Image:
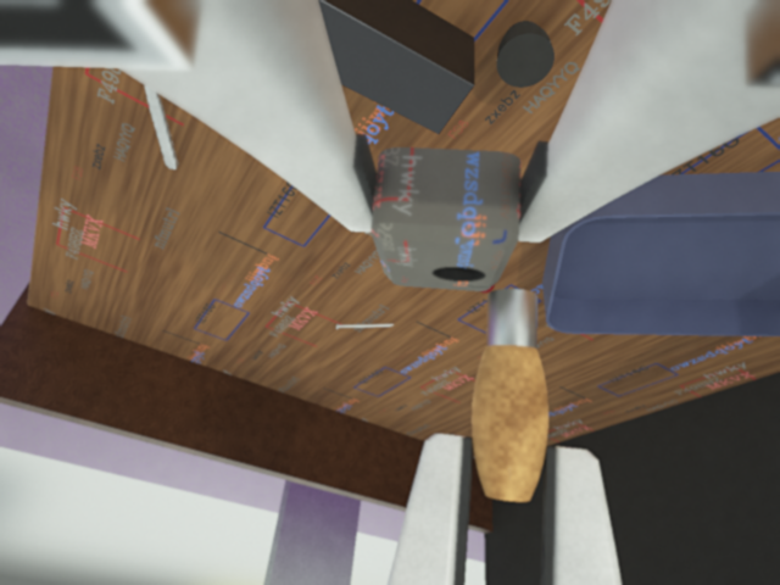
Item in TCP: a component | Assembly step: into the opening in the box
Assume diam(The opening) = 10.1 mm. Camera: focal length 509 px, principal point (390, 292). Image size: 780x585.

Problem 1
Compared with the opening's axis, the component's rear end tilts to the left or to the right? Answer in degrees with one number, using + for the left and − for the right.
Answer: -1

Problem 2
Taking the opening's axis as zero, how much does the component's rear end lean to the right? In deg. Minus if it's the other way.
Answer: 1

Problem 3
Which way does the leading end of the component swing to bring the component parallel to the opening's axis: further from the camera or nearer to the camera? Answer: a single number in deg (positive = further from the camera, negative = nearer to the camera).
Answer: 0

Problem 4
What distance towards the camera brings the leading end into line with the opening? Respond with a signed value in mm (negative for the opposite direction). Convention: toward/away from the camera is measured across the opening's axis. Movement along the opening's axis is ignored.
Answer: -1.7
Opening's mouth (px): (458, 274)
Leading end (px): (512, 294)
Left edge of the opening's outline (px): (433, 273)
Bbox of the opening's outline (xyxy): [433, 267, 484, 281]
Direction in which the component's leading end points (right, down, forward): [0.08, -0.97, 0.24]
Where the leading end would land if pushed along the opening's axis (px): (513, 274)
